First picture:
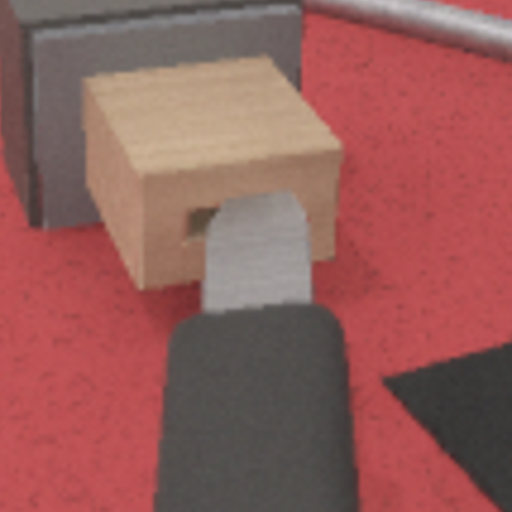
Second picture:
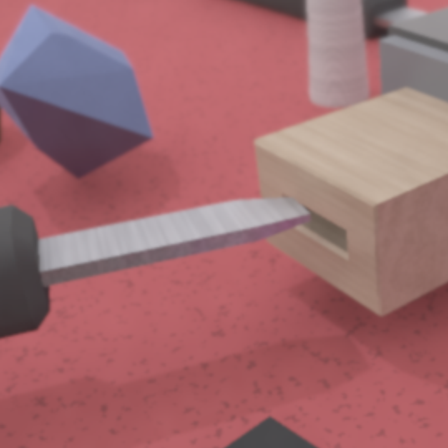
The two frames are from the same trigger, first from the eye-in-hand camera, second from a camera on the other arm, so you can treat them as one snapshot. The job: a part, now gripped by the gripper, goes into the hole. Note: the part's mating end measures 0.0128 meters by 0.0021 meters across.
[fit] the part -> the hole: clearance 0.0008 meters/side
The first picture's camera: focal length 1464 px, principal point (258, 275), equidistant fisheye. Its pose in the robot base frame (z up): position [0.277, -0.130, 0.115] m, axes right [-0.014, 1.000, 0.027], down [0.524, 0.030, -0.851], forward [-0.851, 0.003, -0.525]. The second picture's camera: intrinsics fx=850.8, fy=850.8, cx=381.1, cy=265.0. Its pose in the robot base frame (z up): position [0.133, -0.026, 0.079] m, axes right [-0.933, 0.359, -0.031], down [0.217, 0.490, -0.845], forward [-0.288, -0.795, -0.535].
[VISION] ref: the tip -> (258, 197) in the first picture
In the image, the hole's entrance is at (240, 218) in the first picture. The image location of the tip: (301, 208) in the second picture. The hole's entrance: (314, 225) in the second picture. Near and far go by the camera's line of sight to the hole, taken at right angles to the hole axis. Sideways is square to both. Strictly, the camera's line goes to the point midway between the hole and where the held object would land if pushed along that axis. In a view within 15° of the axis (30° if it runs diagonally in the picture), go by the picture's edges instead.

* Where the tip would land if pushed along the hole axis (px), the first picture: (251, 187)
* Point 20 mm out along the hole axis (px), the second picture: (194, 277)
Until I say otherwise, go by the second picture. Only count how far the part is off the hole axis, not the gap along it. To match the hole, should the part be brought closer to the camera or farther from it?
Farther
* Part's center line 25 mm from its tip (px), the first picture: (258, 299)
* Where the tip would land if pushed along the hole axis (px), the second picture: (317, 201)
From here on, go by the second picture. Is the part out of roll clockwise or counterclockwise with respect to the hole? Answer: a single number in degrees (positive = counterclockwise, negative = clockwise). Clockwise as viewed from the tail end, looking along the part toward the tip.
9.8
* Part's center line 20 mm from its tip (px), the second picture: (158, 237)
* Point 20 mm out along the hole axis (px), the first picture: (291, 295)
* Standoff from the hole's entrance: 2.8 mm
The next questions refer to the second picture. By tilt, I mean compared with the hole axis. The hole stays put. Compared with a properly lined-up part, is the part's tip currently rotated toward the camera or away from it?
The tip is rotated 15.7° toward the camera.
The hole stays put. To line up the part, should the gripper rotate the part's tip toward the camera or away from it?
Rotate the tip 15.7° away from the camera.
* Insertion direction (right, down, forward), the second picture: [0.76, -0.37, 0.54]
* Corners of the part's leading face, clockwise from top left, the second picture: (293, 197), (310, 213), (311, 220), (293, 203)
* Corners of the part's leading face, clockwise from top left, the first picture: (225, 198), (289, 190), (291, 196), (226, 205)
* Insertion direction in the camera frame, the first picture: [-0.32, -0.50, 0.80]
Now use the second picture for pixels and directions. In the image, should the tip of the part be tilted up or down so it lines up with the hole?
up
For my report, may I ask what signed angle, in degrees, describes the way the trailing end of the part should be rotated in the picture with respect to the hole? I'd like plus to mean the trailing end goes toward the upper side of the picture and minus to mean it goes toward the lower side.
-10.6°
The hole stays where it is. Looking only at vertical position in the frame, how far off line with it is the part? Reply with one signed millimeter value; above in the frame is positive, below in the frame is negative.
+3.0 mm
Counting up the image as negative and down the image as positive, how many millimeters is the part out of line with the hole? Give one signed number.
-3.0 mm
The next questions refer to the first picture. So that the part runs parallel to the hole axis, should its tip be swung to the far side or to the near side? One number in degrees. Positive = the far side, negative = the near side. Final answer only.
-10.3
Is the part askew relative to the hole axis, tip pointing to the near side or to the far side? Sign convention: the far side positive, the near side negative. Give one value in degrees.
10.3
